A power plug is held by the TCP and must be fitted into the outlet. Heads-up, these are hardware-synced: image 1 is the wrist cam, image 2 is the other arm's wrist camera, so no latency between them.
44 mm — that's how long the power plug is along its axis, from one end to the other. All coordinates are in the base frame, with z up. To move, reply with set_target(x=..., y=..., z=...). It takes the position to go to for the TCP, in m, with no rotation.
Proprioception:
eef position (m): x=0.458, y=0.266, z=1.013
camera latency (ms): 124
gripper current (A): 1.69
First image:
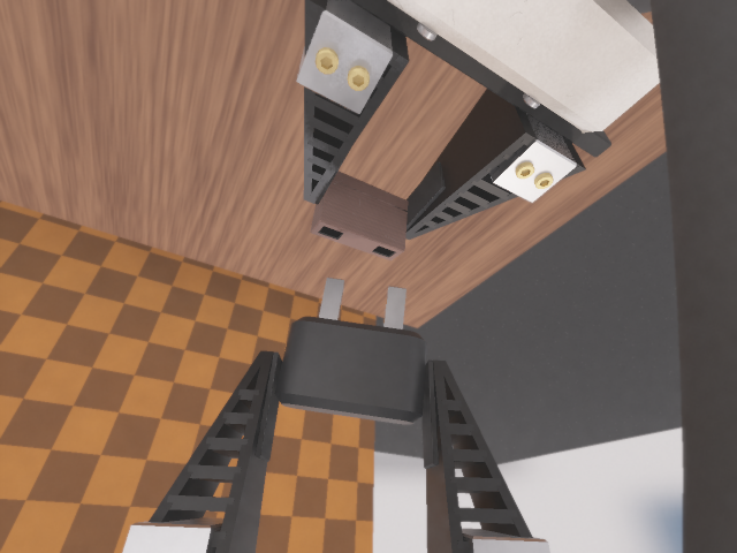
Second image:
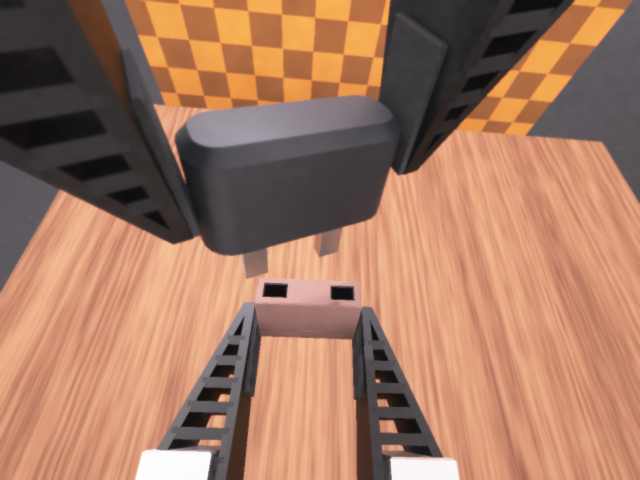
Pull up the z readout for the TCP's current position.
1.013 m
